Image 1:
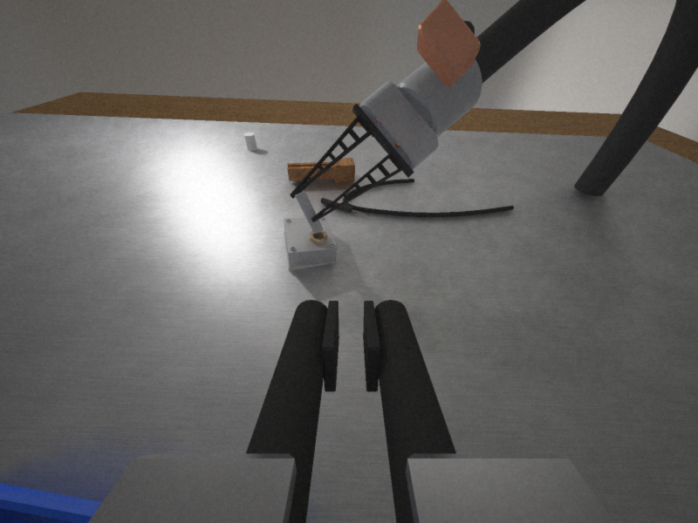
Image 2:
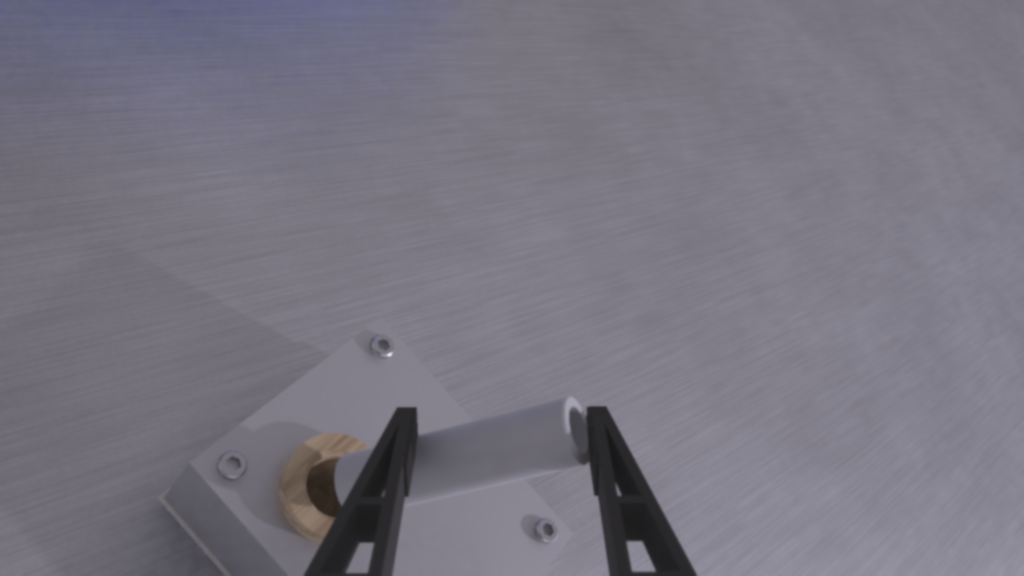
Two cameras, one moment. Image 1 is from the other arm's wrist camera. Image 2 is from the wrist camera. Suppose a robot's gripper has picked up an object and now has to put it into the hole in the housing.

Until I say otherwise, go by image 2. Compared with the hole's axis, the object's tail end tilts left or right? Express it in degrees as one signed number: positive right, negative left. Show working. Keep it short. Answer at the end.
Tip at (353, 485)
30 mm back along its center line: (491, 451)
If it were straight, that would be at (419, 429)
The difference has a component of 86.8 px right
At about 5.25 px/mm, that's 86.8 / 5.25 = 16.5 mm
Its tail end leans asin(16.5 / 30) = 33° that way, so its tip points left
Answer: 33
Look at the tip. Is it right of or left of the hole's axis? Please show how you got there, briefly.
Tip at (353, 485), hole at (338, 484)
Gap along the axis ≈ 4.8 mm
Pushed straight in, it lands at (344, 493)
Its miss has a component of 6.8 px right
Scale that way ≈ 4.91 px/mm
Offset = 6.8 / 4.91 = 1.4 mm
Answer: right
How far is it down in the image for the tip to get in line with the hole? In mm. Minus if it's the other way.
-1.4
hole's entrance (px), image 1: (318, 235)
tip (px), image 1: (318, 231)
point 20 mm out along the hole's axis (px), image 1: (319, 221)
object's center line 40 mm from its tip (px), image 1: (302, 199)
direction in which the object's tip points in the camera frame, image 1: [0.38, 0.83, 0.42]
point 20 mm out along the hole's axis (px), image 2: (378, 450)
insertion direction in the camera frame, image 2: [-0.49, 0.47, 0.73]
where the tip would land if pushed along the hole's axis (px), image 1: (318, 234)
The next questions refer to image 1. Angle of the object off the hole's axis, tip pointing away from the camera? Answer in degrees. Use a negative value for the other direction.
-21
